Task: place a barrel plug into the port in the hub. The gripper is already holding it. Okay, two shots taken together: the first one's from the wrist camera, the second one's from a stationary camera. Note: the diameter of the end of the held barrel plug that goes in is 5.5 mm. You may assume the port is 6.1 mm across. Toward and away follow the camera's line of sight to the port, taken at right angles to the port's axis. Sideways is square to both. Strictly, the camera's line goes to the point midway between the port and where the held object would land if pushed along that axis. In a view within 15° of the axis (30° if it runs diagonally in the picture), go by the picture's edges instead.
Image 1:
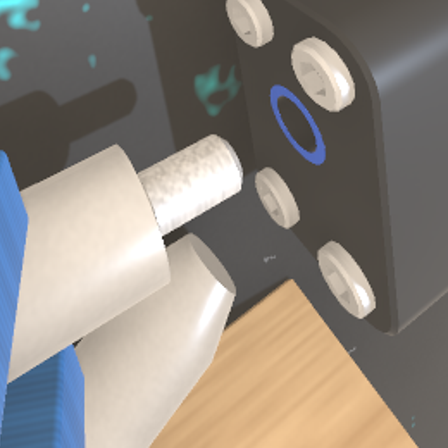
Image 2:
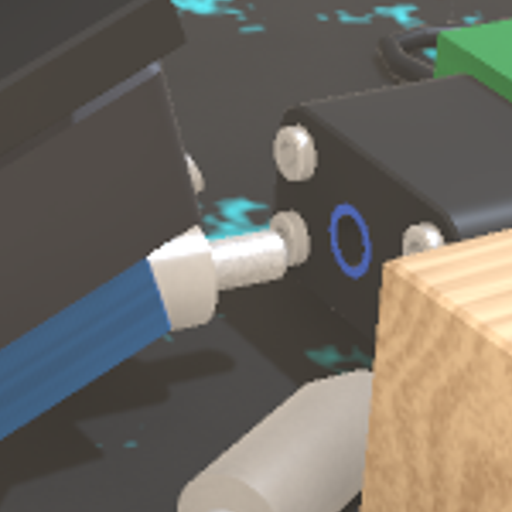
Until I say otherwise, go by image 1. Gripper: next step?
It's lined up and straight, so guide it straight in.
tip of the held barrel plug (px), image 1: (231, 158)
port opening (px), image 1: (296, 123)
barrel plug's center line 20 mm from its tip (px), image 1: (53, 257)
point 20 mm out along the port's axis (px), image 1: (139, 217)
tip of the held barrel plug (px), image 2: (280, 252)
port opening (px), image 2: (350, 240)
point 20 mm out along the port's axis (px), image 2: (194, 274)
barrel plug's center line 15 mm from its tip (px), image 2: (158, 276)
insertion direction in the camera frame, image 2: [0.86, -0.23, 0.46]
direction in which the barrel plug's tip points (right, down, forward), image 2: [0.88, -0.21, 0.43]
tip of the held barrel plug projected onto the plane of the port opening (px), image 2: (347, 238)
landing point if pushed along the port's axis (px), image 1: (296, 119)
